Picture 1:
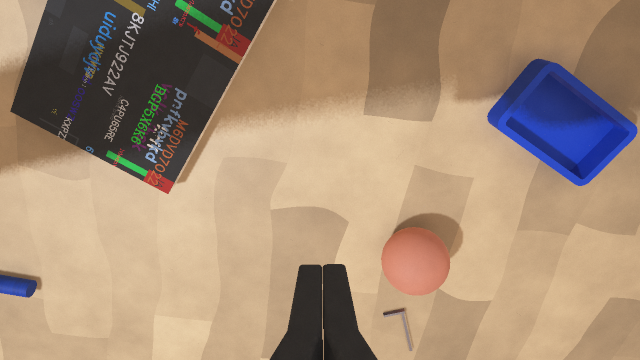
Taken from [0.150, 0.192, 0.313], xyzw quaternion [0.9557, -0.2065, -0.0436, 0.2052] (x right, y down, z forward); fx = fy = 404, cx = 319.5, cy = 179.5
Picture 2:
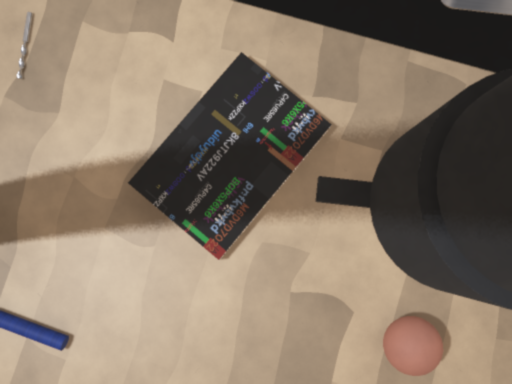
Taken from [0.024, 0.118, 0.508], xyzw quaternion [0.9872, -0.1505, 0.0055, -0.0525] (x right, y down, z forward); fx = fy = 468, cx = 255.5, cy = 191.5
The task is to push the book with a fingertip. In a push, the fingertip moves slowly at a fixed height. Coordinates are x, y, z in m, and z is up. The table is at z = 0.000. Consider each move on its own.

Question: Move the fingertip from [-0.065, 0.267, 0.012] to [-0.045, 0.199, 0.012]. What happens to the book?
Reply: It slides, and turns counterclockwise by about 25° (seen from above).

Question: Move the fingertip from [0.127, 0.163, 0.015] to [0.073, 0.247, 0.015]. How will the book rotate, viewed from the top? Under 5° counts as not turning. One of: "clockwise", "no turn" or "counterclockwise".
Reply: counterclockwise

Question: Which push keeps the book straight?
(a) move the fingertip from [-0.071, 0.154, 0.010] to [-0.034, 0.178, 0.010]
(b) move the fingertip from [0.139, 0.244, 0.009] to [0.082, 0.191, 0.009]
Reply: (a)

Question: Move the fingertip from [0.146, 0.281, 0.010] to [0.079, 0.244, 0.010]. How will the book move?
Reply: It slides along with almost no turn.

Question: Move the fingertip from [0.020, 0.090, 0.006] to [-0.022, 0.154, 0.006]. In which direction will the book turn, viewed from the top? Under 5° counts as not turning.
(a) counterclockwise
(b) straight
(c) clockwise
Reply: c

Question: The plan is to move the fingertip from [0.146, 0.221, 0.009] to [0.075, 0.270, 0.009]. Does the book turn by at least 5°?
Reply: Yes

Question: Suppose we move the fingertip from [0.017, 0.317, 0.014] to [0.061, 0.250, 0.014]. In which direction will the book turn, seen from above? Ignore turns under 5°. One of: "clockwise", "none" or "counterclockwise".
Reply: clockwise

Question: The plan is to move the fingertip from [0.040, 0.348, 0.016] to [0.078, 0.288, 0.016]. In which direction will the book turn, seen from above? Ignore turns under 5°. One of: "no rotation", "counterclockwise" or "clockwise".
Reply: clockwise
